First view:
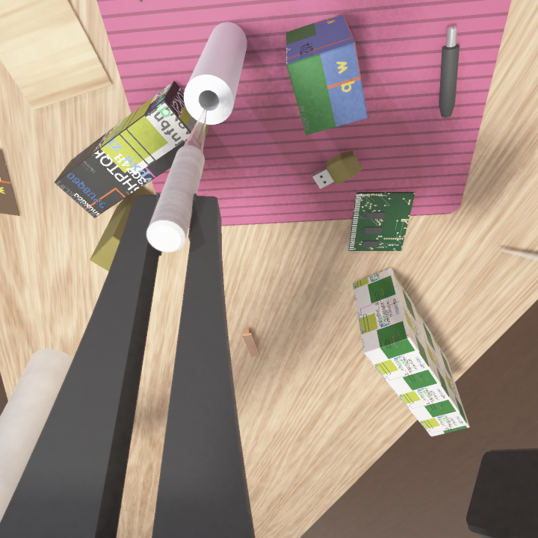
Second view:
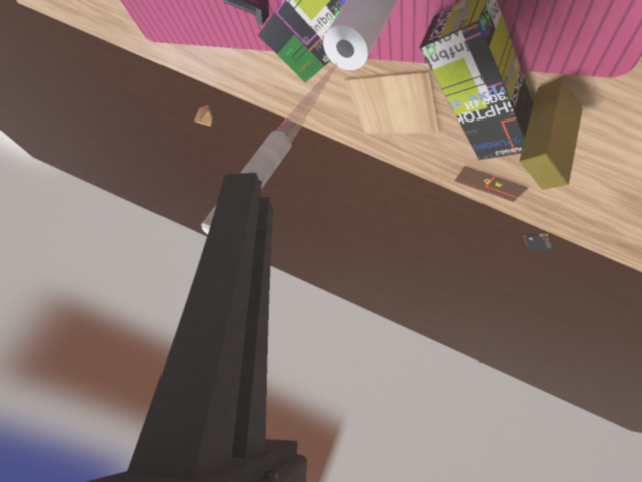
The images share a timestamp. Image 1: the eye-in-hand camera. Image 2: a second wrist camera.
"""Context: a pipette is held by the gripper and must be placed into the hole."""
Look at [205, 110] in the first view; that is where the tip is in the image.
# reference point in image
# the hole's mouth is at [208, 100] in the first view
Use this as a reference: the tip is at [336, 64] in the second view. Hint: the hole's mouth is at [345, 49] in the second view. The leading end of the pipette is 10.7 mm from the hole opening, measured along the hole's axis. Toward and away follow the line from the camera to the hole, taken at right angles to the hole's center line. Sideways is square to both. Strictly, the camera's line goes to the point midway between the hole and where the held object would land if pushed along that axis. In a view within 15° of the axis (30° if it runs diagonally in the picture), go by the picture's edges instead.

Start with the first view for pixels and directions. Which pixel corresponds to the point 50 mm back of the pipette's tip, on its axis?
[190, 159]
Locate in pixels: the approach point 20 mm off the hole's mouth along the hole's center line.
[202, 119]
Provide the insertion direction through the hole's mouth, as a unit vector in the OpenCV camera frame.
[0.03, -0.67, 0.74]
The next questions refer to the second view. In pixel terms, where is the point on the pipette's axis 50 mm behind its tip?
[280, 141]
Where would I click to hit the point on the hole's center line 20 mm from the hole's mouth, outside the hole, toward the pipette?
[328, 78]
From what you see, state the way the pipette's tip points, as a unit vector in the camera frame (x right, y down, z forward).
[0.47, -0.80, 0.37]
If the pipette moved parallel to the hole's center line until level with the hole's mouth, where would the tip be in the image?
[345, 49]
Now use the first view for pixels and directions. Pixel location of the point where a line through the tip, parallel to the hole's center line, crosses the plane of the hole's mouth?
[208, 100]
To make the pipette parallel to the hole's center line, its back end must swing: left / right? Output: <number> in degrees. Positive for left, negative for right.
0.6
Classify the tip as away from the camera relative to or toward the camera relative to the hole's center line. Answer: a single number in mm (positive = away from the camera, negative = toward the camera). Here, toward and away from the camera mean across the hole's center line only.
0.0
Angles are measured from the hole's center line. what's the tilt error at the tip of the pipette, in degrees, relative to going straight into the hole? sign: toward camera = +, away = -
-4.7°
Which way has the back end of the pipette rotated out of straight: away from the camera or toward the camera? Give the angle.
Toward the camera, 4.7°
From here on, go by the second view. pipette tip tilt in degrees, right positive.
4.7
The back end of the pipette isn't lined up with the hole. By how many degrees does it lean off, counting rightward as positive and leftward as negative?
-4.7°
